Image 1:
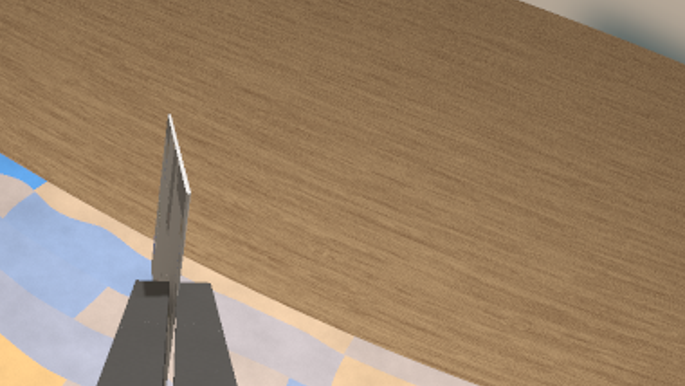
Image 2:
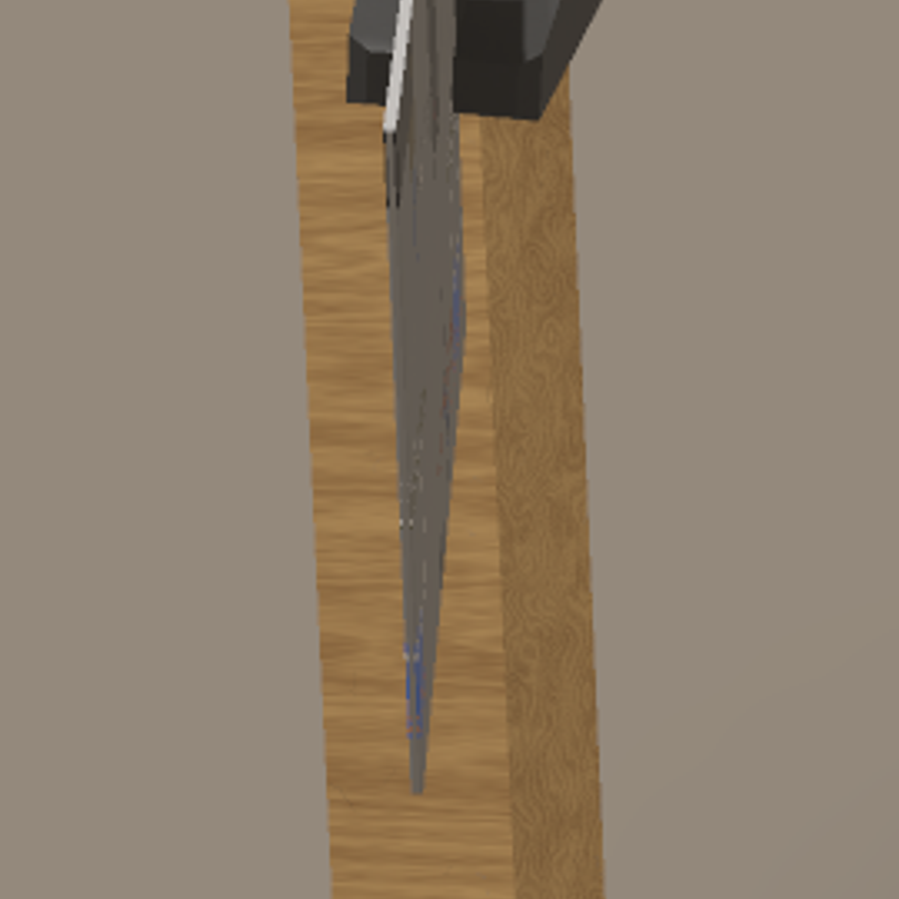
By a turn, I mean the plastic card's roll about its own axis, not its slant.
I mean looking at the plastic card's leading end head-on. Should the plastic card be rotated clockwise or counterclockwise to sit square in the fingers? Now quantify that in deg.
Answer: 4.3° clockwise
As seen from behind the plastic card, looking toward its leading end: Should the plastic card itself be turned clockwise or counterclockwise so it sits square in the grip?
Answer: Counterclockwise
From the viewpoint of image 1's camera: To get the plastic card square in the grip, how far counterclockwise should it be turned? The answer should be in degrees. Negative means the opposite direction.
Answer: 4.3
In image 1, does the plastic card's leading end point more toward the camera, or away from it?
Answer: Away
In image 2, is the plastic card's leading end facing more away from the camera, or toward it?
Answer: Toward
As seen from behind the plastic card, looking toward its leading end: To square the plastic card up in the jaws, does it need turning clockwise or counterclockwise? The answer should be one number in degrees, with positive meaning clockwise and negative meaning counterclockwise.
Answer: -4.3
